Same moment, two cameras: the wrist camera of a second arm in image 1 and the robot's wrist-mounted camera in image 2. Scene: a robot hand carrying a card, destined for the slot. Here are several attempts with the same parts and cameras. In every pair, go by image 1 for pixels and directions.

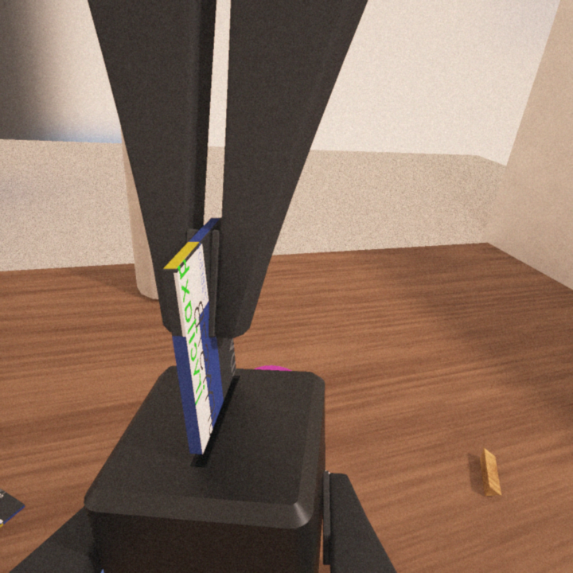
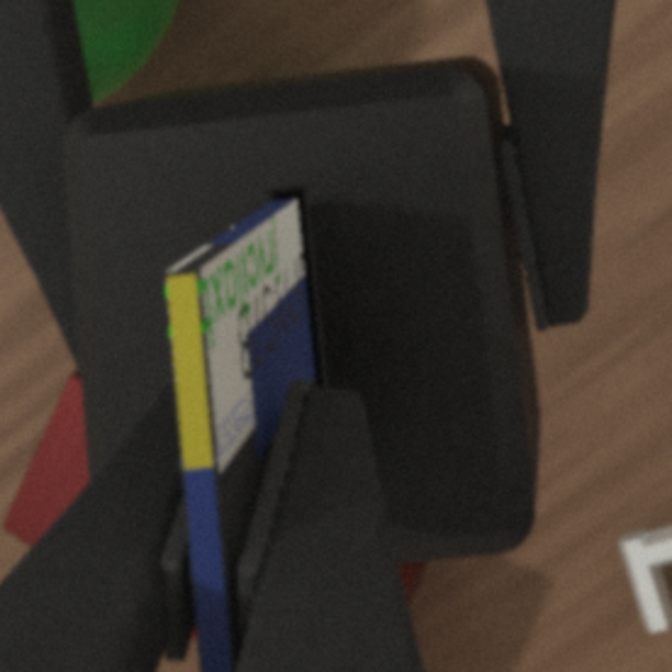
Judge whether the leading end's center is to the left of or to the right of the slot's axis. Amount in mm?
0 mm
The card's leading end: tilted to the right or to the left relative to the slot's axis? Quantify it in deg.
0°
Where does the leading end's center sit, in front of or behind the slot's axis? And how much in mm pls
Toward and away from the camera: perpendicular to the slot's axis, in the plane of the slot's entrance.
0 mm
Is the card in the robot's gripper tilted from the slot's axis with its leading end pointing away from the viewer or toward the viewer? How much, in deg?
0°

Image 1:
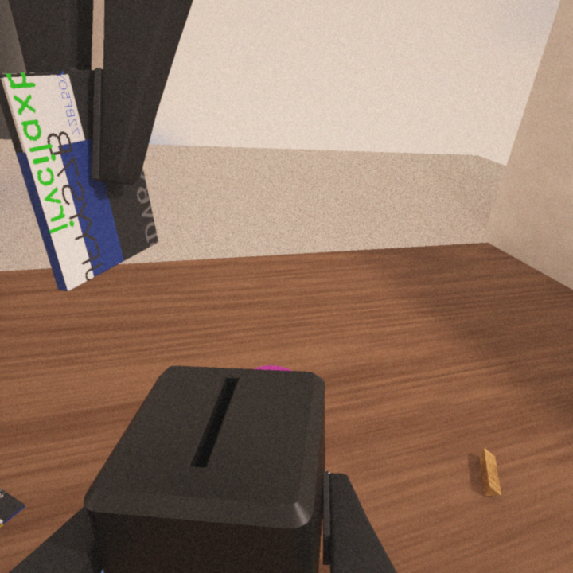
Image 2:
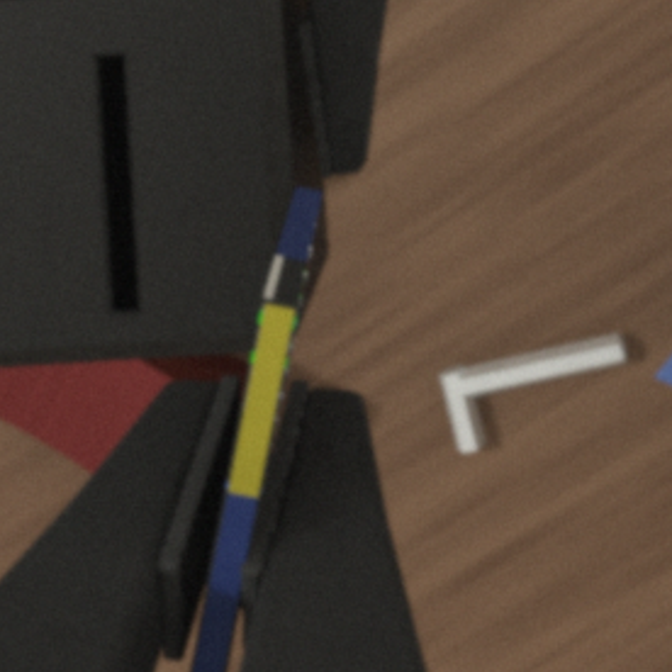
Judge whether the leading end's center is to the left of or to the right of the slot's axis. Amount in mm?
14 mm left
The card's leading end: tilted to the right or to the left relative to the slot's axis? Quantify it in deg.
3° right
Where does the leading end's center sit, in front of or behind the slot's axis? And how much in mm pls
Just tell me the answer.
15 mm behind
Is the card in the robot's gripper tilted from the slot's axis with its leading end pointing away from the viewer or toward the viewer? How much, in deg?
2° toward
